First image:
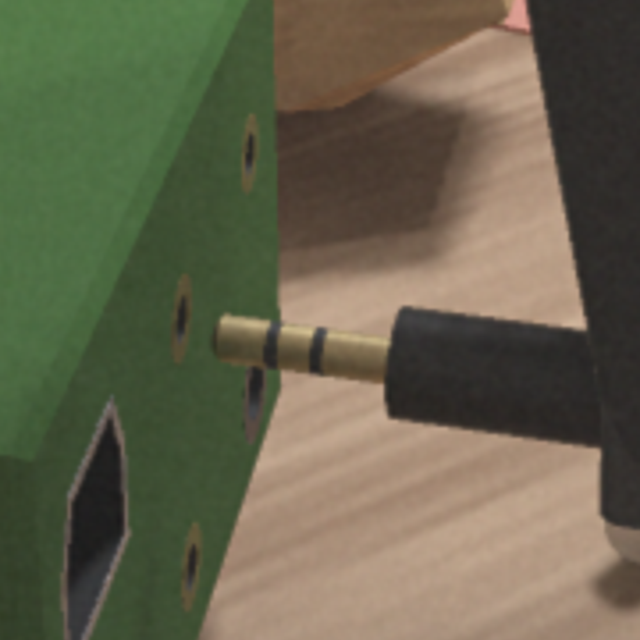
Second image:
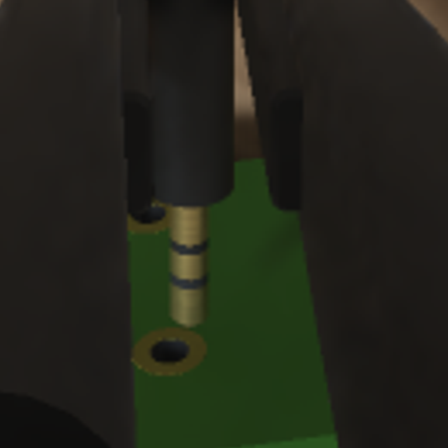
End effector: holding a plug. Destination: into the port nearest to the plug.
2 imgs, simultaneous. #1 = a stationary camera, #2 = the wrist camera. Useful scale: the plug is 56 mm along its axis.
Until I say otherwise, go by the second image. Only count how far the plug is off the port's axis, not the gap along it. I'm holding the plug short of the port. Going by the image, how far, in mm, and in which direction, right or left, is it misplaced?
2.2 mm, right
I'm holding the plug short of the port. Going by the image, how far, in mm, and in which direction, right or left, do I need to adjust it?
2.2 mm, left
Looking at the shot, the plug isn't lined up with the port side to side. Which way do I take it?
Left
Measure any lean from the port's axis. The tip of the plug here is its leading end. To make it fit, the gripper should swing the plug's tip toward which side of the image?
Right
